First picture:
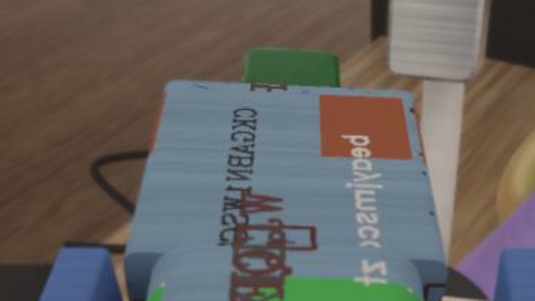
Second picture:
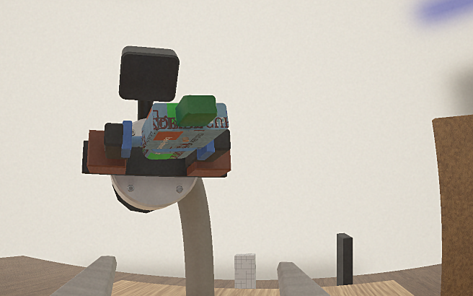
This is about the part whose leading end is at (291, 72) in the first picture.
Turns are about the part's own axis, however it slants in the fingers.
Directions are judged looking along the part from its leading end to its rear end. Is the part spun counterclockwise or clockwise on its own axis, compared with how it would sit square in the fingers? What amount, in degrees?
Counterclockwise, 5°
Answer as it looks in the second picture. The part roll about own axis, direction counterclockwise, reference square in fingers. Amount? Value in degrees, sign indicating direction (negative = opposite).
5
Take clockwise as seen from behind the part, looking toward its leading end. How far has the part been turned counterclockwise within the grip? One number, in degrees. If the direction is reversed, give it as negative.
-5
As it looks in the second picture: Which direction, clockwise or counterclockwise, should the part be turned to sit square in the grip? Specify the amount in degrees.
Clockwise, 5°
